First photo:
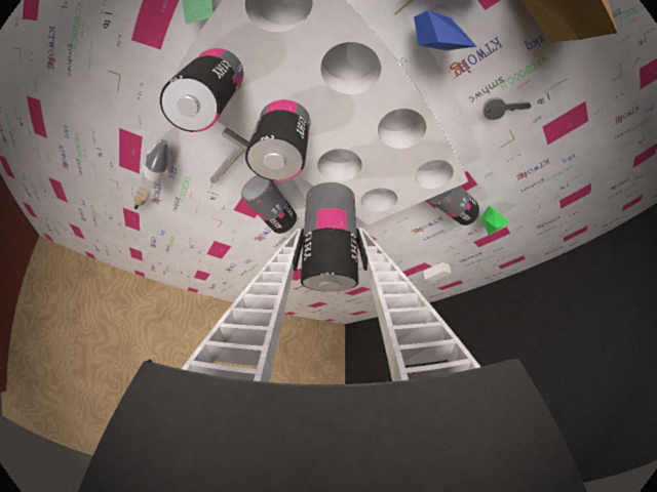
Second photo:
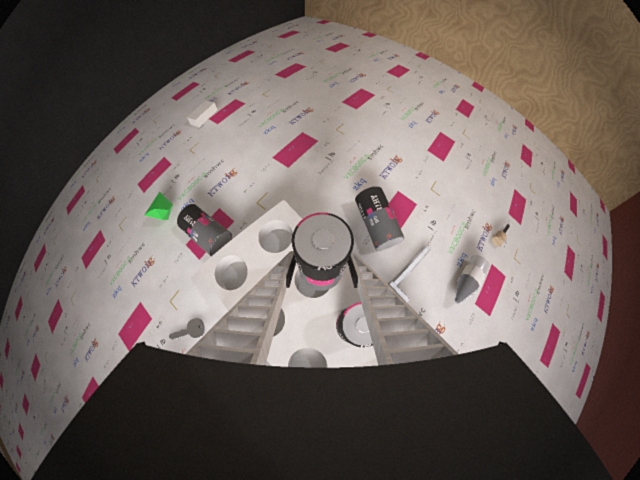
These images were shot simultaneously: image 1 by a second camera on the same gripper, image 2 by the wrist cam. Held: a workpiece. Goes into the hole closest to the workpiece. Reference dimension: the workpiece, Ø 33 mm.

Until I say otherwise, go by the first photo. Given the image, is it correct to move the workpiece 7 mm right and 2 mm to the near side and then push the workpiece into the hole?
Yes. It's already straight, so go ahead.
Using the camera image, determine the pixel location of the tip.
[330, 197]
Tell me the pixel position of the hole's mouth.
[339, 165]
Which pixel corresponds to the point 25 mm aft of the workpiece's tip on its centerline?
[330, 229]
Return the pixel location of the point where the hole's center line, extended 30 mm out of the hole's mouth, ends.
[340, 195]
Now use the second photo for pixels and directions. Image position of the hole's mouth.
[313, 279]
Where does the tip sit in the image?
[321, 269]
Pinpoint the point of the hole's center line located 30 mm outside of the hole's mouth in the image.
[312, 271]
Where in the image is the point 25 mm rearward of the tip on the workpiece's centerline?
[321, 259]
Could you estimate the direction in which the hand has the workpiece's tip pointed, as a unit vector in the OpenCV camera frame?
[-0.02, 0.37, 0.93]
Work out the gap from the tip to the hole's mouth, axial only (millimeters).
30 mm
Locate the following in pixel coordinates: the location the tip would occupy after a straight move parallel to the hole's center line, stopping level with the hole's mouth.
[320, 277]
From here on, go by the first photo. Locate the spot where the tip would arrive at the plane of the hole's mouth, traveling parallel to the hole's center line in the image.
[331, 167]
